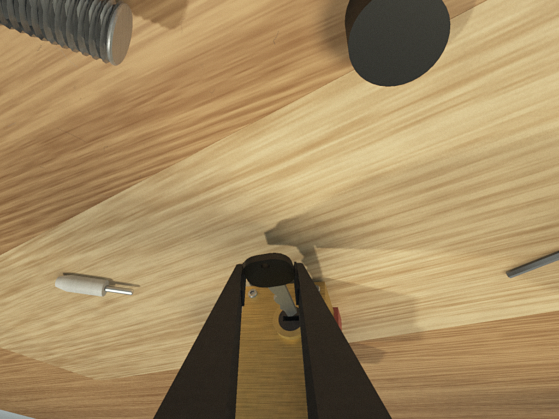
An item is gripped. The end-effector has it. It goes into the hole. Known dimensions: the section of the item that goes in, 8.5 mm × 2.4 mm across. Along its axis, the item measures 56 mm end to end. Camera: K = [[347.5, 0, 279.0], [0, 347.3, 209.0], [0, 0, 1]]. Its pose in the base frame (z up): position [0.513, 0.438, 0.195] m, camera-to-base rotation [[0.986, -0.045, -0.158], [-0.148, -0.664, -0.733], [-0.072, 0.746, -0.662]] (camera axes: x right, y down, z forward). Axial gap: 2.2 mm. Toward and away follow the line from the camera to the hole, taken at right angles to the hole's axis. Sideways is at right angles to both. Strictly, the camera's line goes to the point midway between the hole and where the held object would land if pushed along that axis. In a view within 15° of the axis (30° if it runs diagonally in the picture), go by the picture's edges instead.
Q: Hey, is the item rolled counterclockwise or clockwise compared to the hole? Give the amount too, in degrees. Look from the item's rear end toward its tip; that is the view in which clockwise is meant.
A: Counterclockwise, 6 deg

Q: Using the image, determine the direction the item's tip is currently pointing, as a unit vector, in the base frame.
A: [0.10, -1.00, 0.01]

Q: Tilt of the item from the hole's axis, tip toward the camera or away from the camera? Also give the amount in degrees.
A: 0 deg

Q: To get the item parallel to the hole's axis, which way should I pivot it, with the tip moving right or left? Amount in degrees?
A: 0 deg

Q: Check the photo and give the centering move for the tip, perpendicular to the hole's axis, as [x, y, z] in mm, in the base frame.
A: [-0.1, 0.0, 1.4]

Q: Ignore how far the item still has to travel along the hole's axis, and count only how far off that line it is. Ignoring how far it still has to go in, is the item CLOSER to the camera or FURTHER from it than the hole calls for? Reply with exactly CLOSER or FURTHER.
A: FURTHER

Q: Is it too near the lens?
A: No

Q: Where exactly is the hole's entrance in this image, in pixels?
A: [291, 318]

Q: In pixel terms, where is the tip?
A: [290, 314]

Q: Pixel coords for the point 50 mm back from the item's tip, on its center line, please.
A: [265, 264]

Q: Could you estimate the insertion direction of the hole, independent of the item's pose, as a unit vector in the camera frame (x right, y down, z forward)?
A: [0.25, 0.66, 0.71]

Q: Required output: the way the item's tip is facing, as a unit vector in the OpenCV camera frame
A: [0.24, 0.66, 0.71]

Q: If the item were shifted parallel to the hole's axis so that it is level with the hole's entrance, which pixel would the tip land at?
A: [291, 316]

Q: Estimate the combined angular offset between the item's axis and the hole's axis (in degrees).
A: 1 deg
